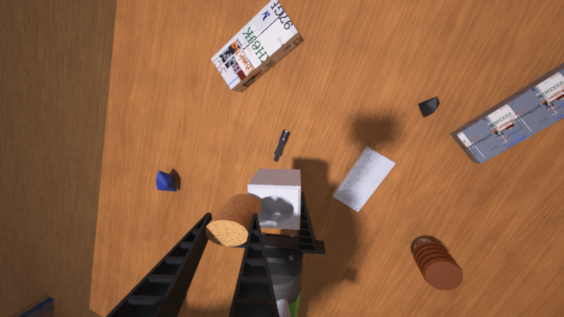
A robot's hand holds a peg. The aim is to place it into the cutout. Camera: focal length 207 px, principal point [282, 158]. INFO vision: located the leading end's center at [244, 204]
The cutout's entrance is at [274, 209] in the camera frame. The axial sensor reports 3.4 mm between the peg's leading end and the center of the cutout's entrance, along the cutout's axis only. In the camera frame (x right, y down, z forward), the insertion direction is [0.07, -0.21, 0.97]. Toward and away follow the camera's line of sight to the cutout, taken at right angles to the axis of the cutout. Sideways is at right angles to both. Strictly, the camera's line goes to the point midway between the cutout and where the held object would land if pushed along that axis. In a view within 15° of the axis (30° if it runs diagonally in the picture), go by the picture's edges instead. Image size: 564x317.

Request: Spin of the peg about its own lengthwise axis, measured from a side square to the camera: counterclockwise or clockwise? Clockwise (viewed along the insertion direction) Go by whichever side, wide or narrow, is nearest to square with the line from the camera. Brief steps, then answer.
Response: Across its leading end, its midline runs from [227, 203] to [261, 205]
Square to the camera, that would run from [229, 195] to [259, 213]
So it's rolled about 32° counterclockwise
Final answer: Counterclockwise
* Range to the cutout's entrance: 17.5 cm
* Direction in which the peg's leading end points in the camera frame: [0.12, -0.25, 0.96]
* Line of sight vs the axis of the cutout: 27 degrees
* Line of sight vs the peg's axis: 32 degrees
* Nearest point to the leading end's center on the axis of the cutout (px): [273, 211]
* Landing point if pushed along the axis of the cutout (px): [245, 202]
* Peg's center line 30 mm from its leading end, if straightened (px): [233, 224]
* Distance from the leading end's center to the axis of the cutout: 24.4 mm
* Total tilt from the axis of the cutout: 3 degrees
